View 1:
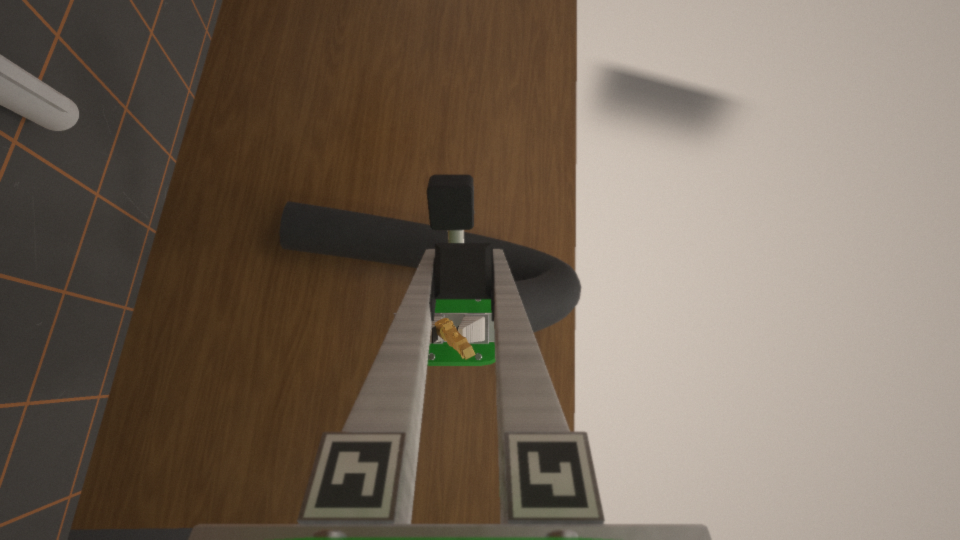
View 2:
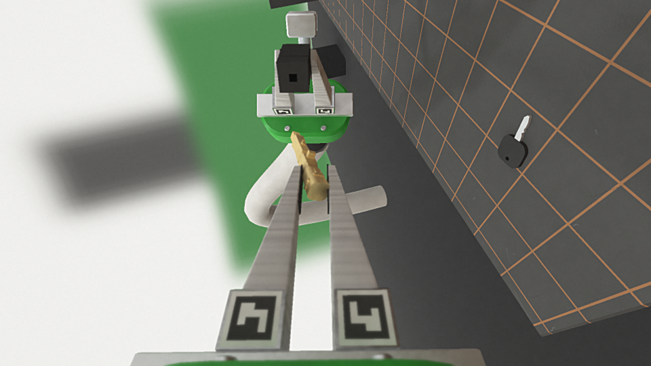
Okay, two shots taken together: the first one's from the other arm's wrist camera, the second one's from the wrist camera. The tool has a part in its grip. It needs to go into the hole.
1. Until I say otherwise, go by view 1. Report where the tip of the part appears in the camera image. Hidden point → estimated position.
[468, 352]
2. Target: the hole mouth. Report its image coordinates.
[466, 276]
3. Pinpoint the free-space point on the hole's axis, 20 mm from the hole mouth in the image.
[467, 279]
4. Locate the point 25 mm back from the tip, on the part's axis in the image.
[456, 340]
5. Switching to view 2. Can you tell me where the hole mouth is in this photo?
[293, 77]
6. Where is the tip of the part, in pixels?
[294, 135]
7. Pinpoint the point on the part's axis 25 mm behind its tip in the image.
[303, 154]
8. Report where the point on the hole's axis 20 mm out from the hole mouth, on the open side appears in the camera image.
[290, 92]
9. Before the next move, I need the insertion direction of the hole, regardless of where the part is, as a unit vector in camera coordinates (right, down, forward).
[-0.01, -0.67, 0.75]
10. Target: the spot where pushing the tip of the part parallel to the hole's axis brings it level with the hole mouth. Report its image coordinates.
[296, 126]
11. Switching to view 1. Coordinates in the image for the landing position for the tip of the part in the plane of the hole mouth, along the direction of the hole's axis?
[468, 356]
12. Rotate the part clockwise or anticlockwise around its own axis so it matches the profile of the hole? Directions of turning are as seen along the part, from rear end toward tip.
anticlockwise
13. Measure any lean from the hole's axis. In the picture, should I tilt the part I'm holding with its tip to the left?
Yes
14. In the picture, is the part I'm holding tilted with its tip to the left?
No
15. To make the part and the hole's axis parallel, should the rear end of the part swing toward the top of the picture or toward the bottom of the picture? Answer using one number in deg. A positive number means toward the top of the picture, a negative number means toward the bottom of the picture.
-6
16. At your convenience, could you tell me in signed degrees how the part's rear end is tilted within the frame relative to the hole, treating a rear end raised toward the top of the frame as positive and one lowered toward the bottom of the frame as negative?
+6°
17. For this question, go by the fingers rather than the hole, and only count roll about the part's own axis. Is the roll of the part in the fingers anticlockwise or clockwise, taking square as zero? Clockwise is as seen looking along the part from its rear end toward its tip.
clockwise
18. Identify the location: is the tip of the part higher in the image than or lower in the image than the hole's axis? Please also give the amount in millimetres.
lower, 31 mm
